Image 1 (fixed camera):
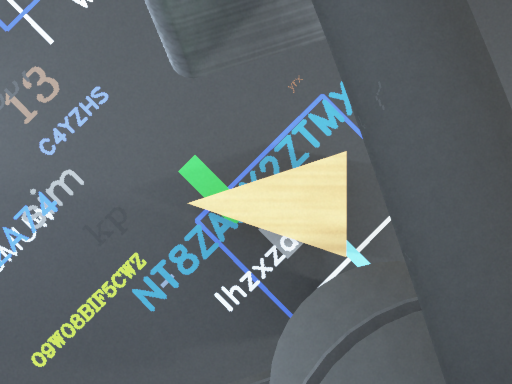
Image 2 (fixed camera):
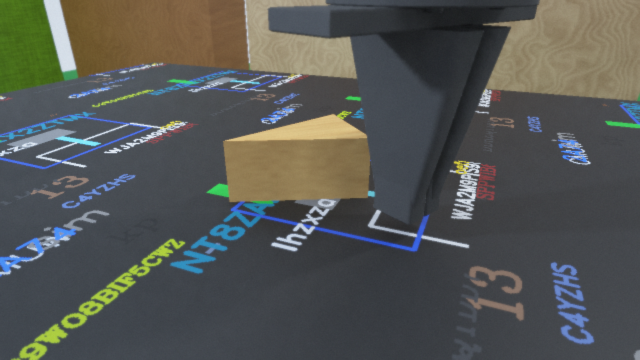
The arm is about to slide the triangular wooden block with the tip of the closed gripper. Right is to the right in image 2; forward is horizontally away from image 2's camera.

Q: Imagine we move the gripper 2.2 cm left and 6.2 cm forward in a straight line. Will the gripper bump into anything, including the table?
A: Yes.
